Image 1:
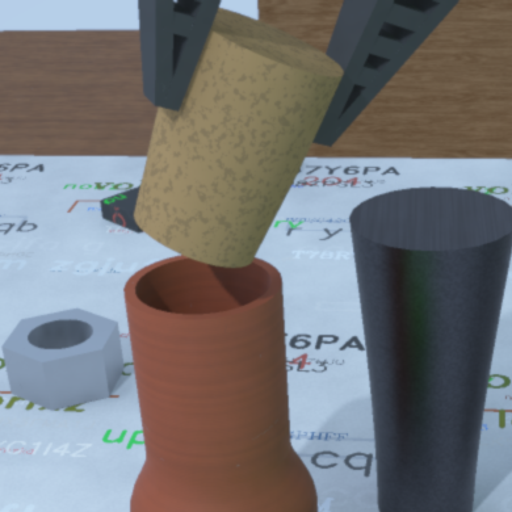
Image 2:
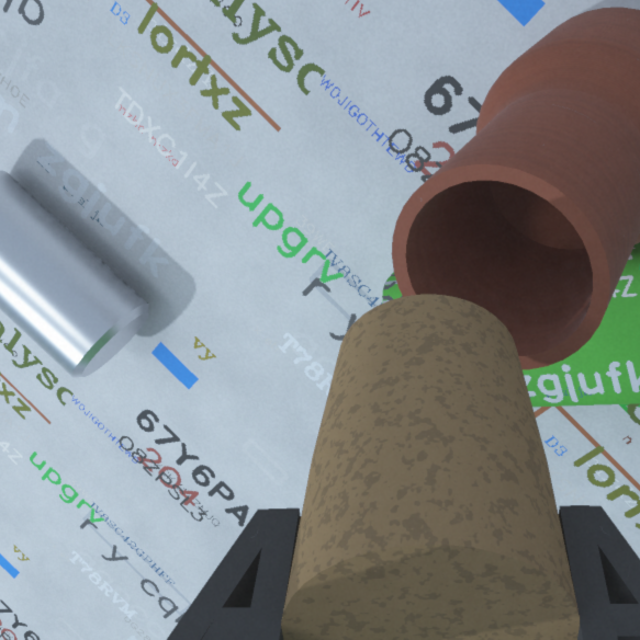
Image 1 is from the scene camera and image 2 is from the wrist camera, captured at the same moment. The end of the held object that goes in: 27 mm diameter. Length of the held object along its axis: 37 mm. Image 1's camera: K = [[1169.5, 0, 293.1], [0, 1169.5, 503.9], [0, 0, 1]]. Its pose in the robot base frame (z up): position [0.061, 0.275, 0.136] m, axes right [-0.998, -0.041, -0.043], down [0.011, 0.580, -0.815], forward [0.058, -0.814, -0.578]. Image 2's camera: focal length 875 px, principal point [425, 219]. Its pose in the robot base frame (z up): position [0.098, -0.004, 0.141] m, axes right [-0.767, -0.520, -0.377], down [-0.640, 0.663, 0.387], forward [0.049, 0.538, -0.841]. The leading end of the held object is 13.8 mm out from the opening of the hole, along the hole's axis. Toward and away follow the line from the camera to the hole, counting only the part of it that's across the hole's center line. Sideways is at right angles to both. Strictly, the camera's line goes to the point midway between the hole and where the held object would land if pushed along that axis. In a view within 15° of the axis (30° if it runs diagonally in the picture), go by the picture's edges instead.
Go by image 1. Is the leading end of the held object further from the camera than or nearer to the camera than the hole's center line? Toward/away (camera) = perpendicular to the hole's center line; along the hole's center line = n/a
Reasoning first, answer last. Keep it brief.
Image 1: leading end at [194, 235], hole at [203, 283]
Image 2: leading end at [427, 363], hole at [495, 271]
Let g be the gap along the axis, d the offset away from image 1's camera, and s the offset to the right in image 1
s ≈ -0.7 mm
In image 1 it looks 8.9 mm out along the axis: 0.91 g + 0.41 d = 8.9
In image 2 it looks 14.9 mm out along the axis: 0.54 g - 0.84 d - 0.04 s = 14.9
Solving: g = 13.8 mm, d = -8.9 mm
Answer: nearer
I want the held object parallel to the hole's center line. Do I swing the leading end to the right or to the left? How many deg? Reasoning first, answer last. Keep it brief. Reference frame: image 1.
Leading end at [194, 235]
30 mm back along its center line: [251, 80]
If it were straight, that would be at [178, 69]
The difference has a component of 72.0 px to the right
At about 5.8 px/mm, that's 72.0 / 5.8 = 12.4 mm
Its back end leans asin(12.4 / 30) = 24° that way, so its leading end points to the left
Answer: 24 deg right
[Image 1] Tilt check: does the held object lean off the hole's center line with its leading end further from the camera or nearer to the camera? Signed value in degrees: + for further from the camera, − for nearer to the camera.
-1
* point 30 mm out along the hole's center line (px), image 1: [188, 133]
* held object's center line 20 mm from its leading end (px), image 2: [429, 488]
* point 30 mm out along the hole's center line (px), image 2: [410, 391]
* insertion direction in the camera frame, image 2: [0.38, -0.39, 0.84]
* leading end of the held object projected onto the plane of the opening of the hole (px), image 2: [463, 313]
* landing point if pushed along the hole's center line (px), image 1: [201, 303]
